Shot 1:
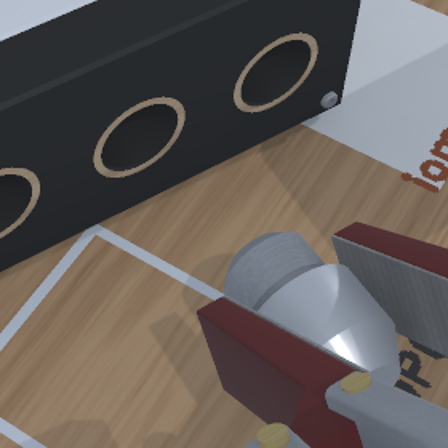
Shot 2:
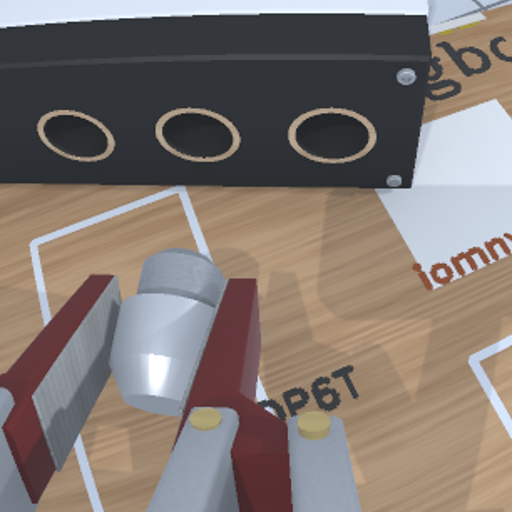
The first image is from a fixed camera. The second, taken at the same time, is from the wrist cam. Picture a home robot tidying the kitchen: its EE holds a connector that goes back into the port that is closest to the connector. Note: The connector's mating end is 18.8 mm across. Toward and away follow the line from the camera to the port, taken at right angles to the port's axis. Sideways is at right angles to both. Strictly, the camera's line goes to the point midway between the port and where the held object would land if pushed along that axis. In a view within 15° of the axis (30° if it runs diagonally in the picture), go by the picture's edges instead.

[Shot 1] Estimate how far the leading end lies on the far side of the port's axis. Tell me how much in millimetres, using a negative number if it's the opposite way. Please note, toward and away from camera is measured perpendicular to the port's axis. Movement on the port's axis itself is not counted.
-0.3
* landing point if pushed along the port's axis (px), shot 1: (152, 127)
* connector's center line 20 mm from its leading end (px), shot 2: (170, 343)
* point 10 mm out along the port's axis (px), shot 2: (191, 166)
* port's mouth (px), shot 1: (139, 138)
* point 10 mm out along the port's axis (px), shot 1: (165, 170)
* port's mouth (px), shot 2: (197, 136)
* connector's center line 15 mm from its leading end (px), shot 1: (301, 314)
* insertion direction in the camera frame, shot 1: [-0.51, -0.63, 0.58]
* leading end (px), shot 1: (256, 256)
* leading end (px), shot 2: (185, 262)
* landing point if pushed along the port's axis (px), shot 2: (207, 132)
